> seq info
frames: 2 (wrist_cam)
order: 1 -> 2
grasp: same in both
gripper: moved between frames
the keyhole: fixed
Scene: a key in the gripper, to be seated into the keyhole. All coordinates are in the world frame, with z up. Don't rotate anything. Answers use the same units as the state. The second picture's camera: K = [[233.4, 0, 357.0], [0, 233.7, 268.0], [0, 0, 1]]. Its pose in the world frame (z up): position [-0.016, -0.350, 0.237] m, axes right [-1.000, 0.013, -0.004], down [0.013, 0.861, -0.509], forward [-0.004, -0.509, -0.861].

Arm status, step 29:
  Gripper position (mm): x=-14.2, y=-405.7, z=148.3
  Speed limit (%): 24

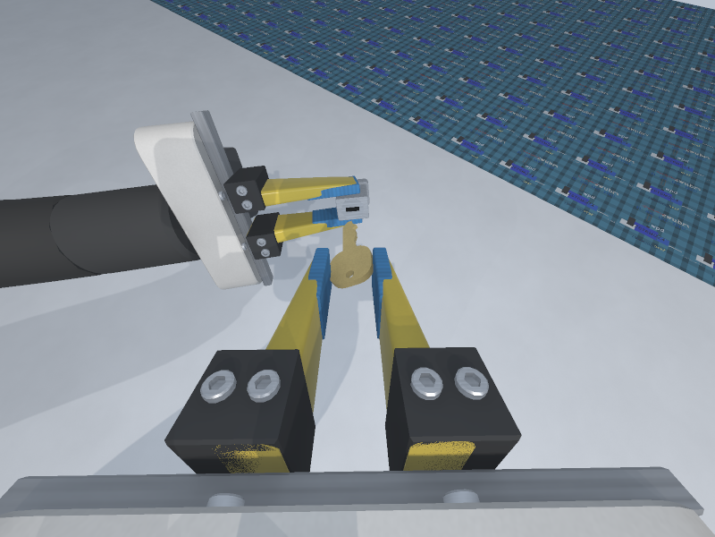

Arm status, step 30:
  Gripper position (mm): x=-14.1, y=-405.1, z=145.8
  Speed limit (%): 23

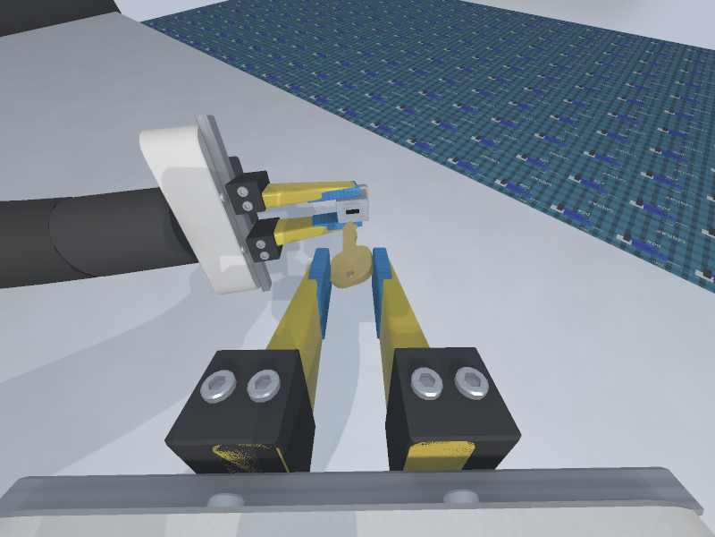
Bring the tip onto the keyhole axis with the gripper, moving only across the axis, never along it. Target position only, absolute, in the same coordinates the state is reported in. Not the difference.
x=-15.2, y=-404.7, z=145.1
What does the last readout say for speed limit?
23%
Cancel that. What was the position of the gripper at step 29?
x=-14.2, y=-405.7, z=148.3
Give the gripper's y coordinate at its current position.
-405.1 mm
